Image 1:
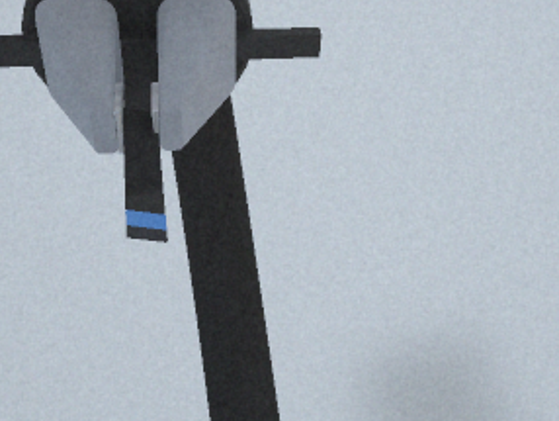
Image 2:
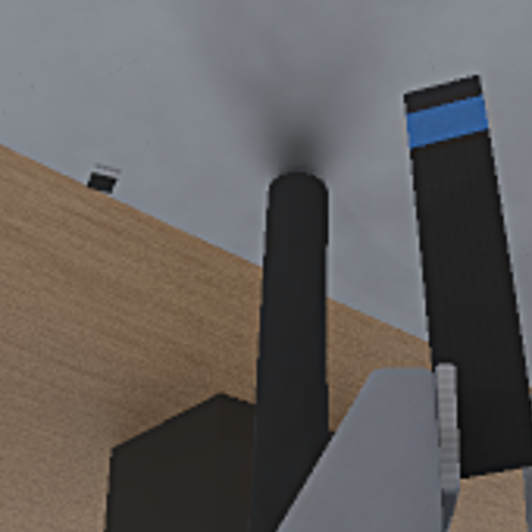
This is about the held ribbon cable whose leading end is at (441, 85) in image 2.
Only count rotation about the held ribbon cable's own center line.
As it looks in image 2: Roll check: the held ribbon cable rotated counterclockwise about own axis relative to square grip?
yes
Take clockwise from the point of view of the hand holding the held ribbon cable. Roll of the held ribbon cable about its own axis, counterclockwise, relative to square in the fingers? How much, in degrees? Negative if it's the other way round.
+19
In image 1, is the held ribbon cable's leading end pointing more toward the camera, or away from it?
toward
